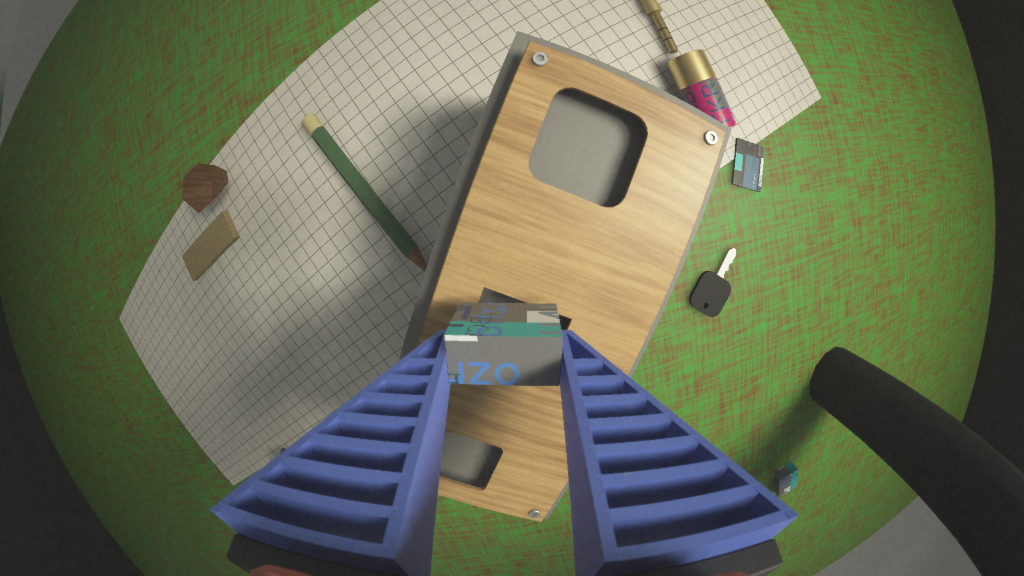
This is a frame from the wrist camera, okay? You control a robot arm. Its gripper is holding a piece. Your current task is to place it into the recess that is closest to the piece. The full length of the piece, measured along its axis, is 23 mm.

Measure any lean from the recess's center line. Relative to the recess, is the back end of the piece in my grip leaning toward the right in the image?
No

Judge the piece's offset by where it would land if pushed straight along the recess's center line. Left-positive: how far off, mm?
3.7 mm

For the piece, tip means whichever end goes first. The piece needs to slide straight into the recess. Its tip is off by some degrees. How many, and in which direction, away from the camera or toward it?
5 degrees, toward the camera.

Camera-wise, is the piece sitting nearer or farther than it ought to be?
nearer

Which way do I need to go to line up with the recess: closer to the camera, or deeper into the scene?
Deeper into the scene.

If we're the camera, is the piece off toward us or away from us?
toward us

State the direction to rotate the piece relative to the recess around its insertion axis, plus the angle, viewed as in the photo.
clockwise, 21°

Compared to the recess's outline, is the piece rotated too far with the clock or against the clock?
against

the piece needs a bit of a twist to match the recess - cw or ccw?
cw
